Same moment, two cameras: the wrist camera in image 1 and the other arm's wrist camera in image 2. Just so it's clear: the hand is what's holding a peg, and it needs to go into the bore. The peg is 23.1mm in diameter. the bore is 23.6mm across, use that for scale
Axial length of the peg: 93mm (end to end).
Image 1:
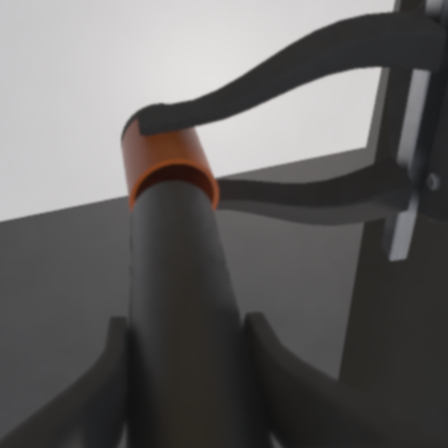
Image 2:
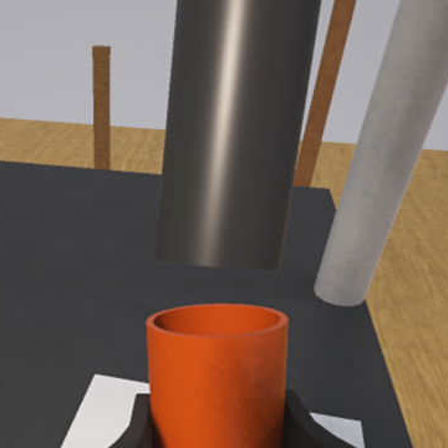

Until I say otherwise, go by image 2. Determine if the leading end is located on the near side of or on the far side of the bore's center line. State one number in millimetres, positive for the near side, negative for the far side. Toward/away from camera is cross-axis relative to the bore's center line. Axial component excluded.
-2.0

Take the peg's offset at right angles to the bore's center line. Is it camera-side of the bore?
No.

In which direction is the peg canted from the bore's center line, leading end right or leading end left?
Left

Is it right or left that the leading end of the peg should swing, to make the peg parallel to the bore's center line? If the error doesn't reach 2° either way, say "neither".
Right

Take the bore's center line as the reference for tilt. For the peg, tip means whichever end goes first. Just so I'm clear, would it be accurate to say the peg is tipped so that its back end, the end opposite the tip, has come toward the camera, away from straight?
No

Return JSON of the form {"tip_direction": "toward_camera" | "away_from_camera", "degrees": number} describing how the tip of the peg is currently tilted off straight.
{"tip_direction": "toward_camera", "degrees": 5}
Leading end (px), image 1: (171, 219)
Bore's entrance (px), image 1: (173, 200)
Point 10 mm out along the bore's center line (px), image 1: (179, 219)
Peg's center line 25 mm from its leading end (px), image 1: (177, 267)
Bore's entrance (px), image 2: (215, 318)
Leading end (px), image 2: (215, 263)
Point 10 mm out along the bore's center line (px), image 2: (215, 265)
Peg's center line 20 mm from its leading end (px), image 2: (229, 147)
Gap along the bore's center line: 10.1 mm
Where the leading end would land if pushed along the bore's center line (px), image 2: (215, 316)
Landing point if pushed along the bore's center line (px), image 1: (167, 200)

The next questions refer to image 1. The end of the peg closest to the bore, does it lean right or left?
It leans right.

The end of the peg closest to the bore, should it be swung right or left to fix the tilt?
It should be swung left.
